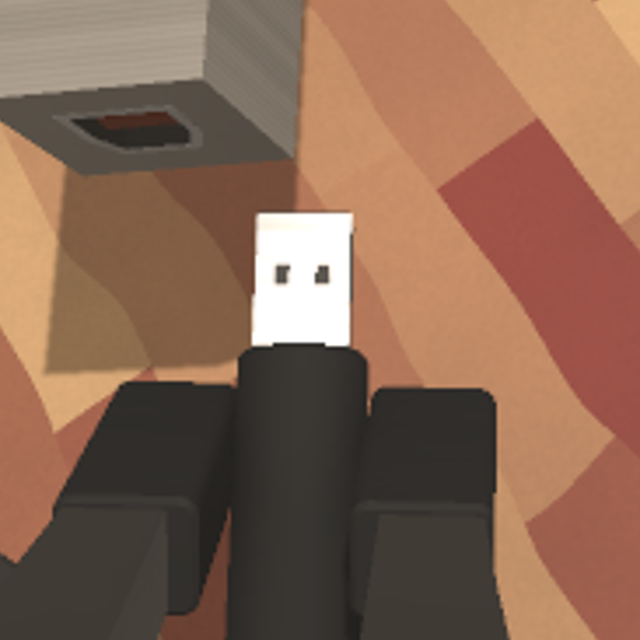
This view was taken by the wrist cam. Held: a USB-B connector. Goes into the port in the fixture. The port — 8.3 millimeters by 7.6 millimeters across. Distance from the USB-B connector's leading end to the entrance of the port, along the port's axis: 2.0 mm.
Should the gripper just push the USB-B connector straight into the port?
Not yet. Twist the USB-B connector 16° anticlockwise, as seen from its tail end. Shift the USB-B connector 14.5 mm to the left and 15.3 mm toward the viewer. Then guide it straight in.

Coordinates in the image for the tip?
(308, 222)

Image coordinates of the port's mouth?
(138, 130)

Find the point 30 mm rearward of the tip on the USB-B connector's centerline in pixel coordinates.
(296, 571)

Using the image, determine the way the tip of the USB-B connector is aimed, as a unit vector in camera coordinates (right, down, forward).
[0.00, -0.94, 0.34]

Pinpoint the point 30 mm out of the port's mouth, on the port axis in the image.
(105, 513)

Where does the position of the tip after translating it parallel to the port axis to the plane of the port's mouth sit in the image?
(309, 199)
